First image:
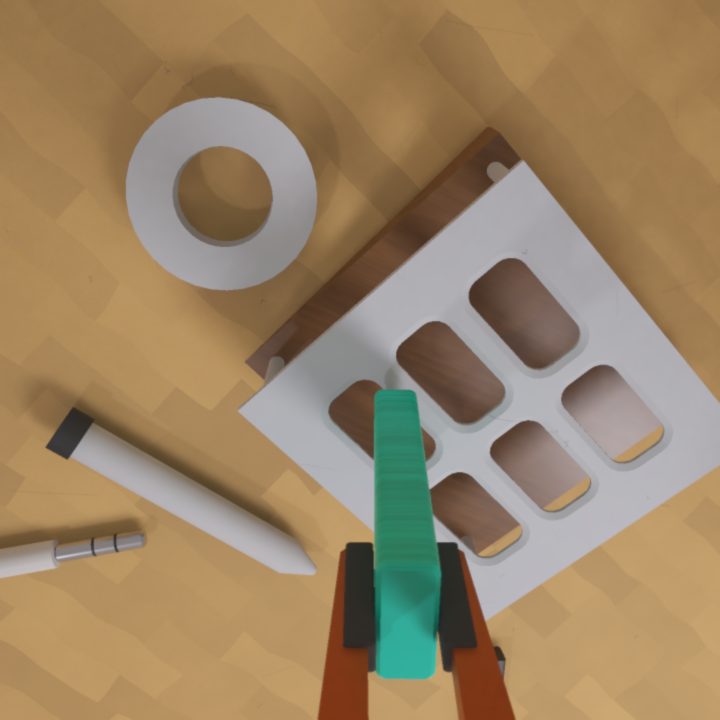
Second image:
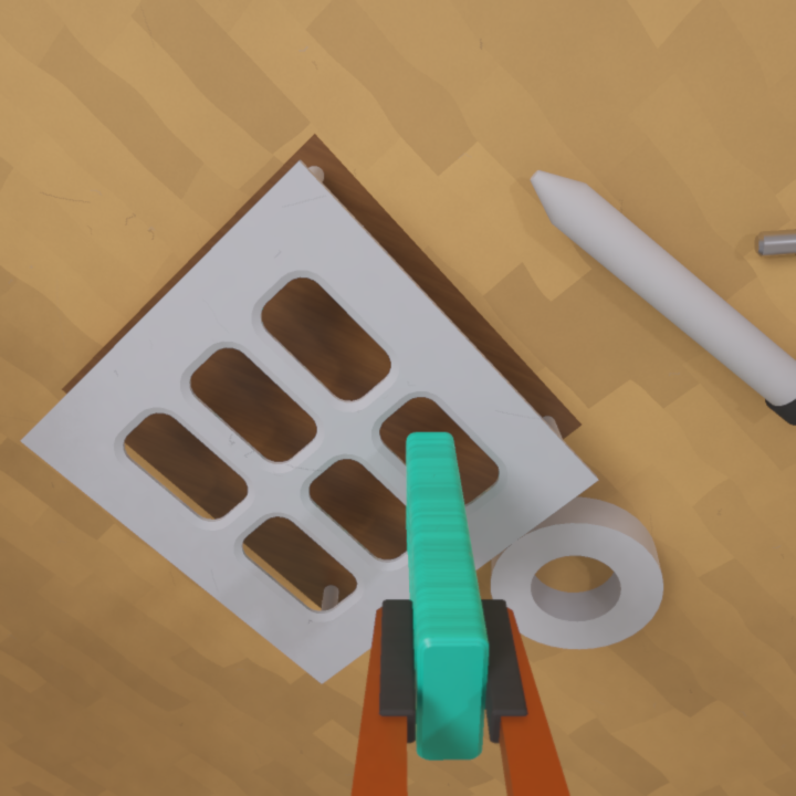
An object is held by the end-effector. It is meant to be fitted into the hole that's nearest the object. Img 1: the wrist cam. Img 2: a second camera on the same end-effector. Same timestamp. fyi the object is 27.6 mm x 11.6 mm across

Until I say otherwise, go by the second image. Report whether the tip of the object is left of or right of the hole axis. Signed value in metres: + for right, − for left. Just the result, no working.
-0.003
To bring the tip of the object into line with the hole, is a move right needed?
yes
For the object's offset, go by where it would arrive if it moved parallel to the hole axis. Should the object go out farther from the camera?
No
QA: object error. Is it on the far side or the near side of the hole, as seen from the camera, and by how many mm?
Far side, 3 mm
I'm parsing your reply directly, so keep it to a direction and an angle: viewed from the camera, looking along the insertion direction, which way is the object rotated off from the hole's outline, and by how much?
clockwise 42.7°
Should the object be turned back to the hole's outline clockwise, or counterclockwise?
counterclockwise
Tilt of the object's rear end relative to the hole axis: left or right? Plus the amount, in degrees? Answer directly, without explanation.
1.0 degrees right
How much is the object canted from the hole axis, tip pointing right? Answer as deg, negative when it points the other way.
-1.0
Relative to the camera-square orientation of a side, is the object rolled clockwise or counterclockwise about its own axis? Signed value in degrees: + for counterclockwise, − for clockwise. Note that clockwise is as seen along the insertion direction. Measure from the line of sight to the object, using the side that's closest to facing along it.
-5.9
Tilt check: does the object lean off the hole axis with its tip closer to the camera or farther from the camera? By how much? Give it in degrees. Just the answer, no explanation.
1.3 degrees closer
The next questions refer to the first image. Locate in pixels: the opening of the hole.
(382, 431)
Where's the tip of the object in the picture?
(394, 432)
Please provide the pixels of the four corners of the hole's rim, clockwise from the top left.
(320, 412), (366, 374), (444, 450), (398, 485)
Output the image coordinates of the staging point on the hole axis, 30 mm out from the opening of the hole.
(386, 491)
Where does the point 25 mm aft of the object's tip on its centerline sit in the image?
(397, 480)
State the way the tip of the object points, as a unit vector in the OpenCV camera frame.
[0.02, -0.39, 0.92]
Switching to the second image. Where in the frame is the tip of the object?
(429, 478)
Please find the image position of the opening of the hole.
(440, 456)
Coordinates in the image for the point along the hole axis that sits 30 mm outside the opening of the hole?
(446, 518)
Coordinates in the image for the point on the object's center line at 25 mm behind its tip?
(434, 535)
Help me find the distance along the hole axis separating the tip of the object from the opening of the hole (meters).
0.006
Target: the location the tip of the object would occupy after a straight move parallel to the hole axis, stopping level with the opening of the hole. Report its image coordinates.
(428, 467)
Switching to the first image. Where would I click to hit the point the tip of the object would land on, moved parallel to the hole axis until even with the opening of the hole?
(393, 421)
